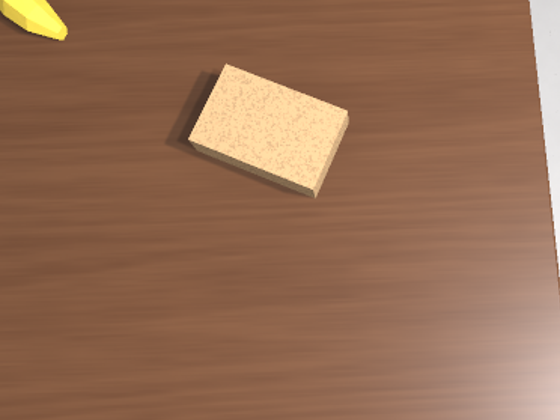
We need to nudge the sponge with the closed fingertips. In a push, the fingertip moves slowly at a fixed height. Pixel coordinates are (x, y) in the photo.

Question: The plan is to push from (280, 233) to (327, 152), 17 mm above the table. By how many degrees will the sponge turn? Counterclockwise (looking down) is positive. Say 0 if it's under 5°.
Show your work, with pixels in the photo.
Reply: In the photo, it goes mostly up.
The center of mass is at (270, 131).
The push's line passes right of the center of mass.
Pushing up, right of the center of mass, turns it counterclockwise.
Answer: 36
